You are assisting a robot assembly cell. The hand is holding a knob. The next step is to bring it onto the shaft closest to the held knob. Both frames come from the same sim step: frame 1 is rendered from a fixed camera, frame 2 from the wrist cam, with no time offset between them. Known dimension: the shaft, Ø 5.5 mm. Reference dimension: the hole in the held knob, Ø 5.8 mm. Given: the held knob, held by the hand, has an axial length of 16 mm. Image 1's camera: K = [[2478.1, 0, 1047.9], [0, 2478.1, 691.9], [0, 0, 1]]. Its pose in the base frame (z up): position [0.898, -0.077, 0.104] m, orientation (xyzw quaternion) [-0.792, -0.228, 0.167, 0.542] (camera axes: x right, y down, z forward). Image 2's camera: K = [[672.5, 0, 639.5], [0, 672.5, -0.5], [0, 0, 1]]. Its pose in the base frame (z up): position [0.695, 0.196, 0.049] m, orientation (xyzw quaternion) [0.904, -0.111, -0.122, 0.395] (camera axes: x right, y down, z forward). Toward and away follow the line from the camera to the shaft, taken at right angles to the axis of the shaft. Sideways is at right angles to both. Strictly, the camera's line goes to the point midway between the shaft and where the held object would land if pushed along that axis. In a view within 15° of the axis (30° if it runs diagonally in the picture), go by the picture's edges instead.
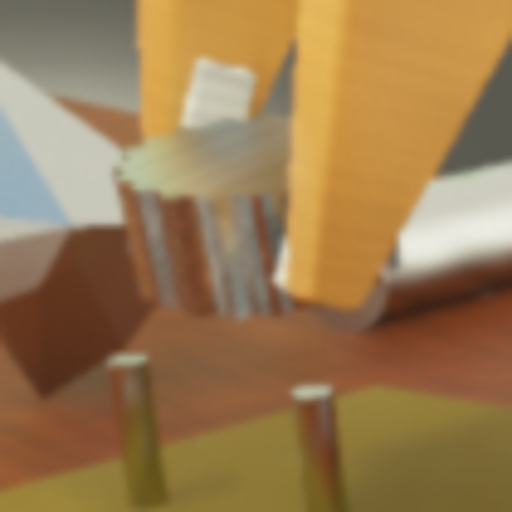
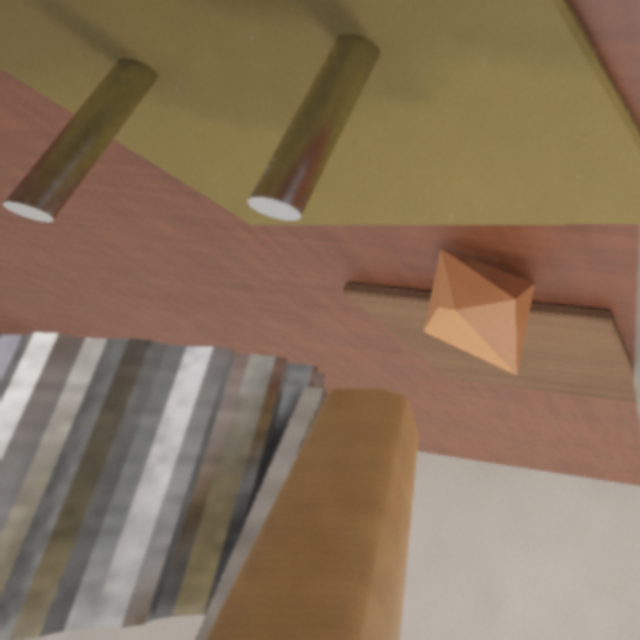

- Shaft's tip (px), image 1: (312, 391)
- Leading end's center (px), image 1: (271, 270)
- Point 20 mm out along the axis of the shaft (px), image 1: (293, 244)
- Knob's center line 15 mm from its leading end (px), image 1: (251, 163)
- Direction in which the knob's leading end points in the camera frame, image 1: [0.02, 0.86, 0.51]
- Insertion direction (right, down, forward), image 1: [0.02, 0.93, 0.36]
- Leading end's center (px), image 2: (121, 364)
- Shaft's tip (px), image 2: (274, 209)
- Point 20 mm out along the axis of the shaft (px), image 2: (159, 431)
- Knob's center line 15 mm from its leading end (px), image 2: (35, 581)
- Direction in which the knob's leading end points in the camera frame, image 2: [0.00, -0.82, 0.58]
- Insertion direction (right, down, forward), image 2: [0.13, -0.74, 0.66]
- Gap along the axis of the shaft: 15.6 mm
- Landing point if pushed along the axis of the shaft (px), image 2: (215, 203)
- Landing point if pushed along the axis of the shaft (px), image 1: (286, 383)

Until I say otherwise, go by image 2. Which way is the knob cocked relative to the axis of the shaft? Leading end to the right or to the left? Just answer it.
Left

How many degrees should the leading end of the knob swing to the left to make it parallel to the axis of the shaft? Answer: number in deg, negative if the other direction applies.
-9.8

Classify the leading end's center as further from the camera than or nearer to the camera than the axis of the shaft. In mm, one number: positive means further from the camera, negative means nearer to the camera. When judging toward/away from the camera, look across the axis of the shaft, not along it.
+4.4

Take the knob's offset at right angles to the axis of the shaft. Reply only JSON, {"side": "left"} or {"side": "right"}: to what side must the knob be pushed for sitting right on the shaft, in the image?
{"side": "right"}

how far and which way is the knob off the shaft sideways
5.4 mm left

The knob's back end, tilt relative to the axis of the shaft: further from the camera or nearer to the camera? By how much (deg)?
Further, 1.0°
